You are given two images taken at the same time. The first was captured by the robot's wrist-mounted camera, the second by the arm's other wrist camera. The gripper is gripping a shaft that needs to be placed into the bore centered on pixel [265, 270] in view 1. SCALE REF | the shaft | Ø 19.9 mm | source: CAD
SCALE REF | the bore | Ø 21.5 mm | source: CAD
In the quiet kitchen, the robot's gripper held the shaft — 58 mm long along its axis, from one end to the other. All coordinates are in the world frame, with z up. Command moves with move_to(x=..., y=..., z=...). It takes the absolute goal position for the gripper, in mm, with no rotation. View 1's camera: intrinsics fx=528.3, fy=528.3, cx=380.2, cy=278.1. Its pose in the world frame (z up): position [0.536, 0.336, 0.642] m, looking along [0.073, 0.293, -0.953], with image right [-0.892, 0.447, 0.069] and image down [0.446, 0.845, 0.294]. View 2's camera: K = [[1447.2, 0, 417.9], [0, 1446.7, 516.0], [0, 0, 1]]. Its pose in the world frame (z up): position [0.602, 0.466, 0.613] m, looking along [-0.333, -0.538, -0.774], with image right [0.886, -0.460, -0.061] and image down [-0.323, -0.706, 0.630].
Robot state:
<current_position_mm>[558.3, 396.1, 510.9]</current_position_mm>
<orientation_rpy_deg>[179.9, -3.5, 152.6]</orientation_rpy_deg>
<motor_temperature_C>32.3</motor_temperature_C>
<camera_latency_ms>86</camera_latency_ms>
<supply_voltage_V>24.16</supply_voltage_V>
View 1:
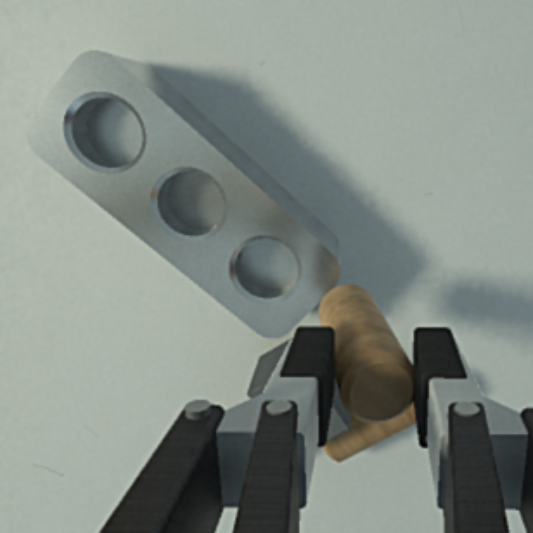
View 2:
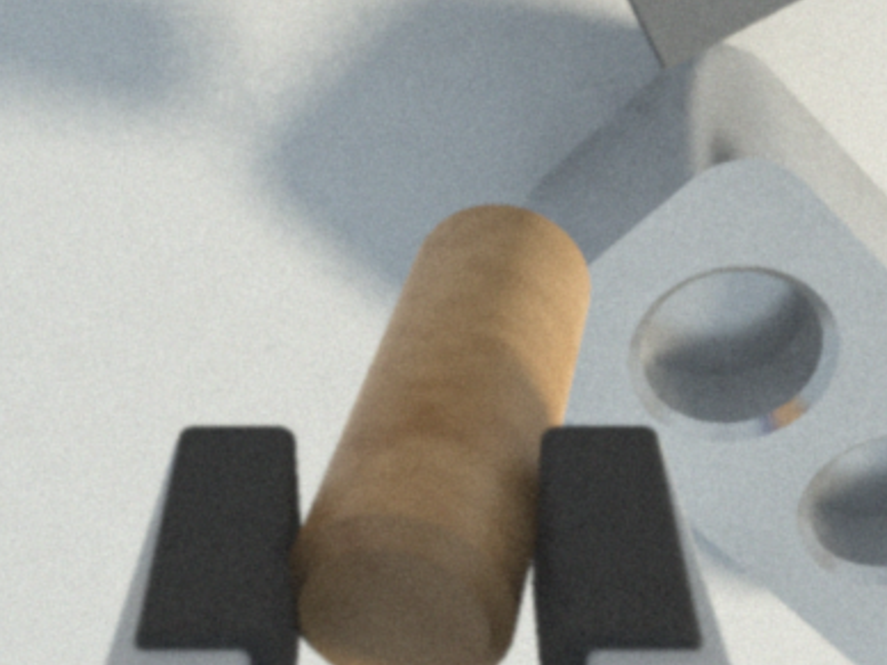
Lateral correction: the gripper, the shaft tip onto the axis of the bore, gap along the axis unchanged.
move_to(x=577.0, y=372.0, z=510.9)
